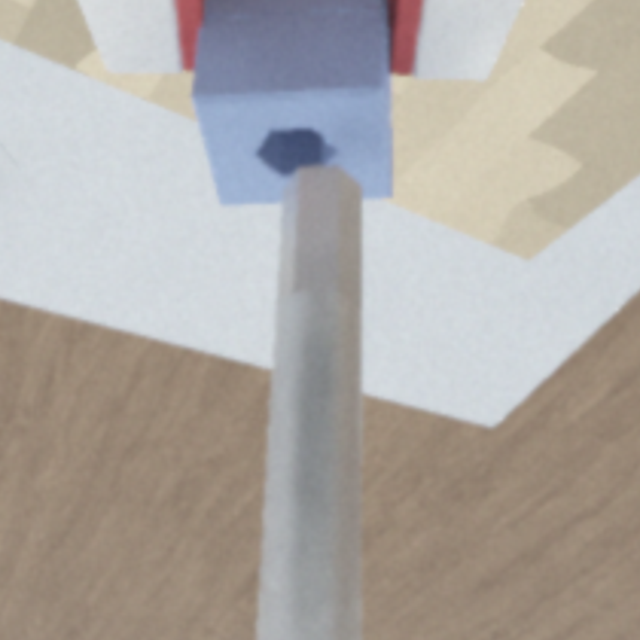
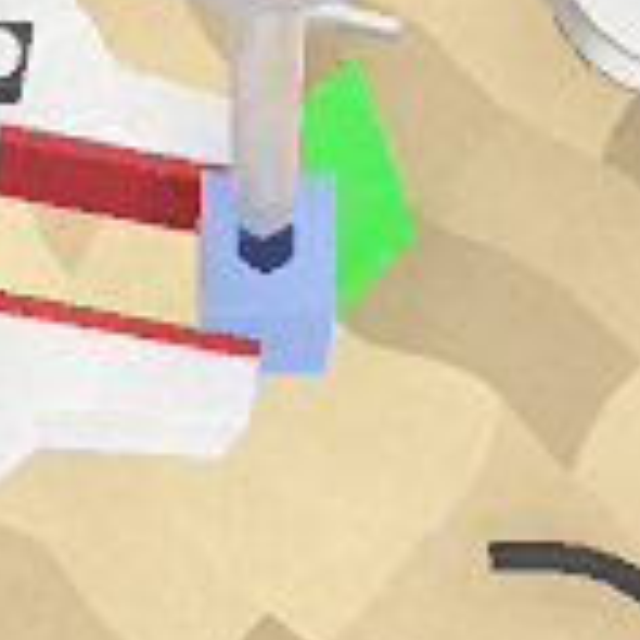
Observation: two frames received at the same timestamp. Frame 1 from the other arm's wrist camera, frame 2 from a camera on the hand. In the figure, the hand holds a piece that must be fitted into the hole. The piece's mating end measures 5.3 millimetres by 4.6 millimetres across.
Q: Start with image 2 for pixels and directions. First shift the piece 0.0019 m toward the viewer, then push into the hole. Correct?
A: Yes. It's already straight, so go ahead.
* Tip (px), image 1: (322, 184)
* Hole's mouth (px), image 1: (296, 153)
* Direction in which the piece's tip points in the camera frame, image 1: [0.03, -0.77, 0.64]
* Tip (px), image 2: (263, 209)
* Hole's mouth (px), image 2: (265, 241)
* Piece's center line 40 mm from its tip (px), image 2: (265, 50)
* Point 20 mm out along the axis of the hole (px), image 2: (267, 173)
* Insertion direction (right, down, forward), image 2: [0.00, 0.44, 0.90]
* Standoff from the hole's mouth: 0.0029 m
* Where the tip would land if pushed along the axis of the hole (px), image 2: (263, 219)
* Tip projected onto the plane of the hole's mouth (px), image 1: (323, 150)
